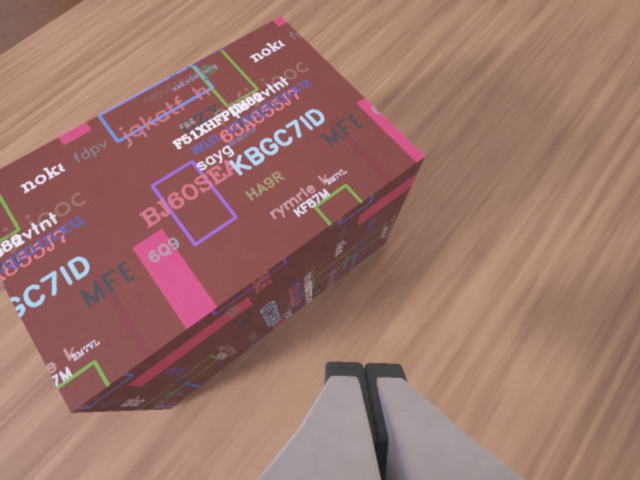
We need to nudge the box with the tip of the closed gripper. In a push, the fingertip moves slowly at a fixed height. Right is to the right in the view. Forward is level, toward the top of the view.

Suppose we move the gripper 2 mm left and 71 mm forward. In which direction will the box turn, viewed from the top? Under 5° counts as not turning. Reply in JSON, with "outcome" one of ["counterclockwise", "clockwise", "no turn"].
{"outcome": "counterclockwise"}

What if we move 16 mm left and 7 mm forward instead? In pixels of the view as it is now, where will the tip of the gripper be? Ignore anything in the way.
(299, 360)

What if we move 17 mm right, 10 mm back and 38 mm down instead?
(403, 428)

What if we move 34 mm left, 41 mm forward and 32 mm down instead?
(252, 271)

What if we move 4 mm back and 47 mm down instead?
(347, 408)

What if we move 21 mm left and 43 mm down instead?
(287, 395)

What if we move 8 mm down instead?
(358, 392)
